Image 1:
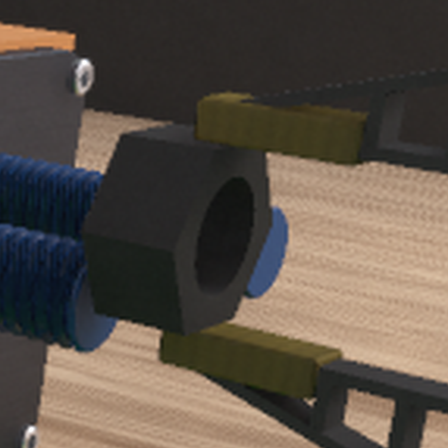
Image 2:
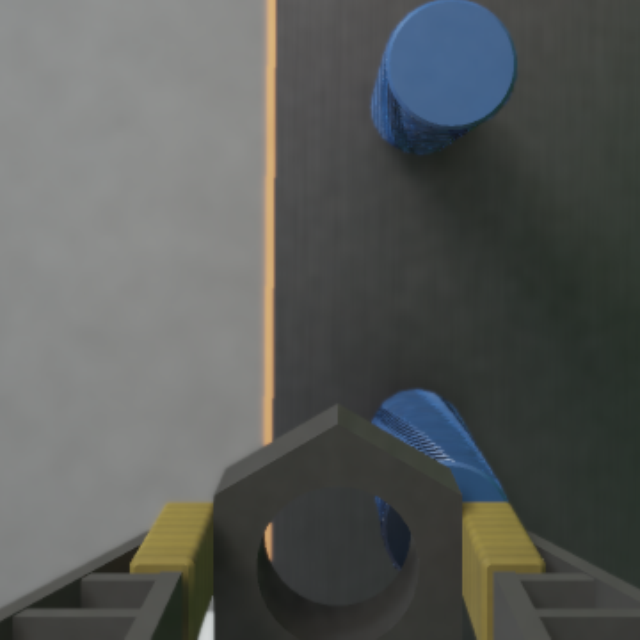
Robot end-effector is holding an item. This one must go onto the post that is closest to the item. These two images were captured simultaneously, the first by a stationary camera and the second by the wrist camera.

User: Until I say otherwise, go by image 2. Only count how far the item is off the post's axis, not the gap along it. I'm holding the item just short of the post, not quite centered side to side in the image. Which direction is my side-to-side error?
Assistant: Leftward.
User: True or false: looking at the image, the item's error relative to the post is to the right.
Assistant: False
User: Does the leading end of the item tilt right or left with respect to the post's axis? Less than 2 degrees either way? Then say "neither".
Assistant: neither
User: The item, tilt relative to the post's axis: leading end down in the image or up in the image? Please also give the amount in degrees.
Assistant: 0 degrees
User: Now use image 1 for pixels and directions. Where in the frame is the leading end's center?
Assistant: (132, 217)
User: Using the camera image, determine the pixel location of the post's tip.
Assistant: (101, 301)
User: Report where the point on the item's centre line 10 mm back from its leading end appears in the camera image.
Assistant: (200, 231)
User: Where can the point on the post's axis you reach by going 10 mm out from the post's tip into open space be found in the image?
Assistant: (166, 317)
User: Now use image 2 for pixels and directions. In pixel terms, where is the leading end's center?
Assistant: (337, 532)
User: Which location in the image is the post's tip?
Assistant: (448, 527)
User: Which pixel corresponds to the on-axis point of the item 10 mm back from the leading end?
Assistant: (337, 557)
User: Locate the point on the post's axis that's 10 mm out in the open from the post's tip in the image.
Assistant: (456, 552)
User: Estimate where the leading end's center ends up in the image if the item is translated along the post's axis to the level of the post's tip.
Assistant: (337, 526)
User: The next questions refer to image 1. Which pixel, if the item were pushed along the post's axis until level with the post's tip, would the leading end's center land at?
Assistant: (114, 214)
